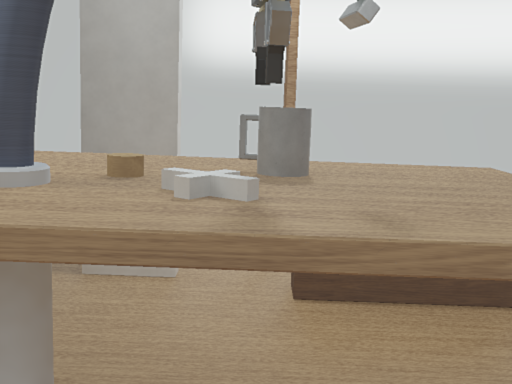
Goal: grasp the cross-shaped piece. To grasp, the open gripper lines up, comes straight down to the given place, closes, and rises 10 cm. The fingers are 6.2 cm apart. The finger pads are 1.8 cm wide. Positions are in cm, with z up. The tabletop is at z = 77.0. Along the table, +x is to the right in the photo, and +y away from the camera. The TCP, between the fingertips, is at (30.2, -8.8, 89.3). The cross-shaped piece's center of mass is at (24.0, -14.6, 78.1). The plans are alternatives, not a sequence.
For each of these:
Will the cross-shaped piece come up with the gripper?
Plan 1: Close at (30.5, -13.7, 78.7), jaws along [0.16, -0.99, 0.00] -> No
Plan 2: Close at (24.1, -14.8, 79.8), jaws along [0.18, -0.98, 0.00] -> No
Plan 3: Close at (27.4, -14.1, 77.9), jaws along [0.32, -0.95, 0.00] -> No
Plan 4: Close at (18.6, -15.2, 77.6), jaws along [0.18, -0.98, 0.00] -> No
